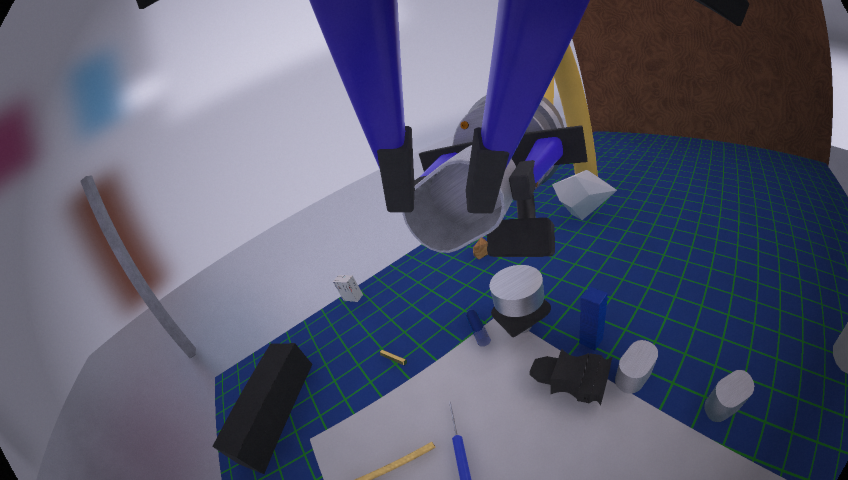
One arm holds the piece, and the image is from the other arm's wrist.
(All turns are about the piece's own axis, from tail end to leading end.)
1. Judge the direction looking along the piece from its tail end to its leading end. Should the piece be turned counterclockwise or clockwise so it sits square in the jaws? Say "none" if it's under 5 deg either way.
Counterclockwise
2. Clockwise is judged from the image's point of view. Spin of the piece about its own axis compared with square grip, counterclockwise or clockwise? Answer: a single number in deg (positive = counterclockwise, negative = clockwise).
+25
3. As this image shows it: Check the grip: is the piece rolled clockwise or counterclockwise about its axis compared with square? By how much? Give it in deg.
25 deg counterclockwise
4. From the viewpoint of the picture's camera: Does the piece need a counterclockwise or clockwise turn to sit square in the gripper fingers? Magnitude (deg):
25 deg clockwise
